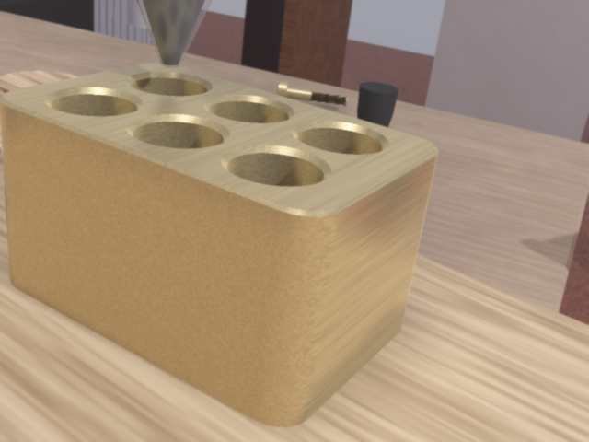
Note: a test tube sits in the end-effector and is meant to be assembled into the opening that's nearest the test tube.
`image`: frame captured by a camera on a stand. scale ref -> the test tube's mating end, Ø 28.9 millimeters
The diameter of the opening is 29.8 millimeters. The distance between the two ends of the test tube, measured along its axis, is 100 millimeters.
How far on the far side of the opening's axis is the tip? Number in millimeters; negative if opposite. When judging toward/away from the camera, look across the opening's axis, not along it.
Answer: 0
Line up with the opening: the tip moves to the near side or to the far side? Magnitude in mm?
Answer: 0 mm
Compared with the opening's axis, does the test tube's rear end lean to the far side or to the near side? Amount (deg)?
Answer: 0 deg
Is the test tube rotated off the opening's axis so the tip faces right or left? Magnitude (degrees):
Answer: 0 deg
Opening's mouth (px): [169, 83]
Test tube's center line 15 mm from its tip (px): [171, 26]
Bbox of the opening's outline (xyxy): [131, 72, 207, 94]
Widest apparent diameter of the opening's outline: 76 px
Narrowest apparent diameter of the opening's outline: 21 px
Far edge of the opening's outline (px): [170, 73]
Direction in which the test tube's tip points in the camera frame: [-0.11, 0.90, 0.43]
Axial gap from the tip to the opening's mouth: 7 mm
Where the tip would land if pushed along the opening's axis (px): [169, 83]
